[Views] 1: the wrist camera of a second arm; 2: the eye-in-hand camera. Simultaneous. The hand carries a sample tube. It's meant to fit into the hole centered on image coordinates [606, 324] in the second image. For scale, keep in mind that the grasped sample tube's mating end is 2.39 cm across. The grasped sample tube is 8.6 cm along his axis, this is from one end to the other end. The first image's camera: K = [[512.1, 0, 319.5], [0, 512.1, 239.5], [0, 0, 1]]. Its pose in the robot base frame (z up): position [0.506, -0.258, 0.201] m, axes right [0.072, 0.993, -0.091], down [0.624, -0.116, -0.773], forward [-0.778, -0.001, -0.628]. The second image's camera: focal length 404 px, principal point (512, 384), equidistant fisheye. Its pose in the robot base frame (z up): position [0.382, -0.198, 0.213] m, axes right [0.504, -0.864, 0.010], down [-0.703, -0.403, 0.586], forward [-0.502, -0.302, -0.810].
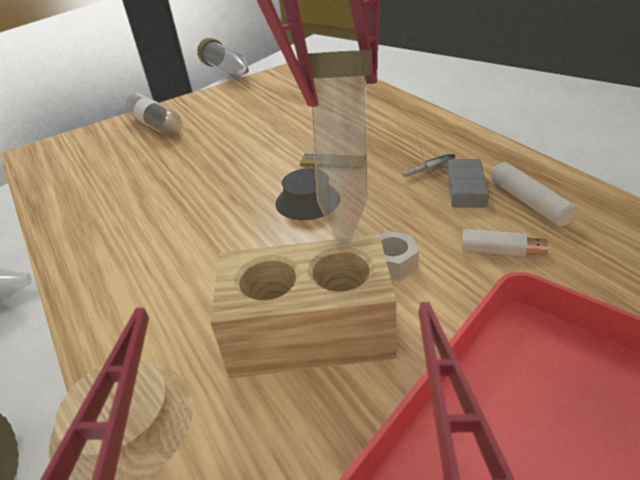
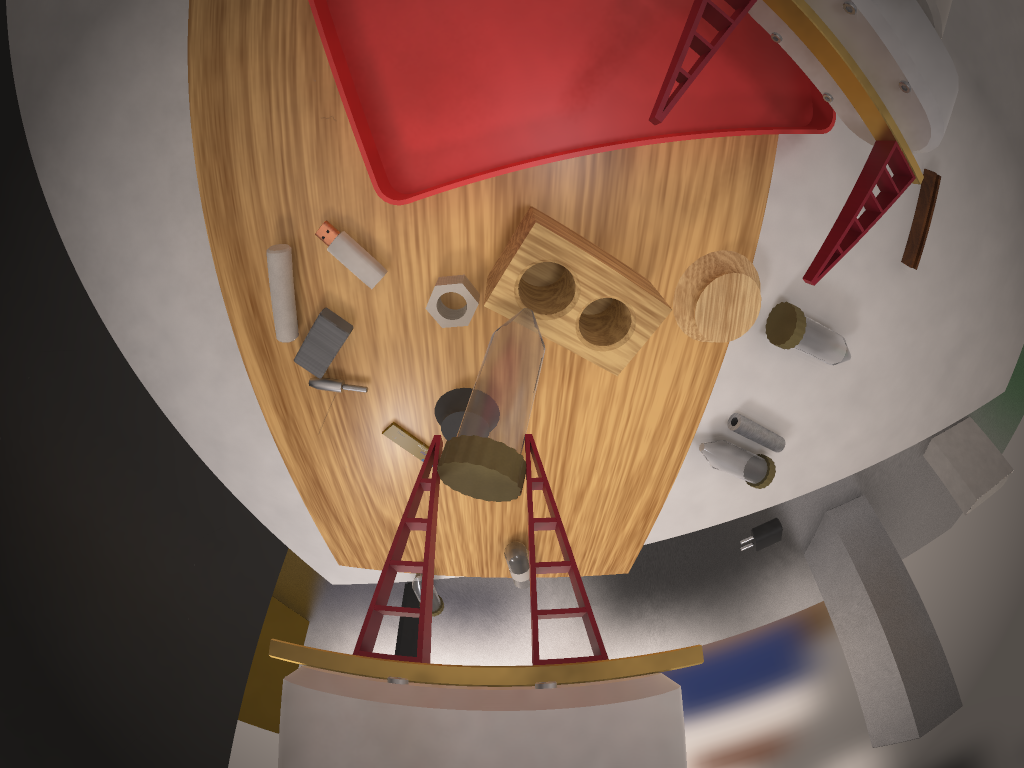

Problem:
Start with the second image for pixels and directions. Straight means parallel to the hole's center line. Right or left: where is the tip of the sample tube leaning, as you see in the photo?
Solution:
right
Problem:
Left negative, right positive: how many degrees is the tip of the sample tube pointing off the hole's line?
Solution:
17.2°
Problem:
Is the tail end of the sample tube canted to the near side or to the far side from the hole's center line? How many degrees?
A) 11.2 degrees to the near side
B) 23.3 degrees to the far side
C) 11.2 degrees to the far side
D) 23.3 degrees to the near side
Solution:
C
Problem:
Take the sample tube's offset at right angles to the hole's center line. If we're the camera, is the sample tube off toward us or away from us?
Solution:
toward us
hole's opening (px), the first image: (267, 276)
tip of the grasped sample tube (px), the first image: (344, 242)
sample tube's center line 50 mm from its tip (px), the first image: (339, 138)
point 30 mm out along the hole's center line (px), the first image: (256, 226)
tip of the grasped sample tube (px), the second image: (527, 312)
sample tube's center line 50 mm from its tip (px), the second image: (502, 398)
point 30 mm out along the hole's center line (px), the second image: (620, 356)
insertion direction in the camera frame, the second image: [-0.01, -0.59, 0.81]
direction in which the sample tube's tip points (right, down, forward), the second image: [0.21, -0.77, 0.60]
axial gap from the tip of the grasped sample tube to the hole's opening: 4.4 mm
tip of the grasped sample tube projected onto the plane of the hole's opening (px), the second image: (526, 308)
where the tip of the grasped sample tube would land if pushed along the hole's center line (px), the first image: (344, 249)
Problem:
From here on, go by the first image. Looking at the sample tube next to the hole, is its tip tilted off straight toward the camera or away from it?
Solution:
Its tip is tilted off toward the camera.
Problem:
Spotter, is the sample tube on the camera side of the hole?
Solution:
No
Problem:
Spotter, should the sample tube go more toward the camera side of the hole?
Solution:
Yes
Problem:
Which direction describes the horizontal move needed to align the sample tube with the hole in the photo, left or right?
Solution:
Left
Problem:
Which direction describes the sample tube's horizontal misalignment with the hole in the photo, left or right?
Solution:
Right
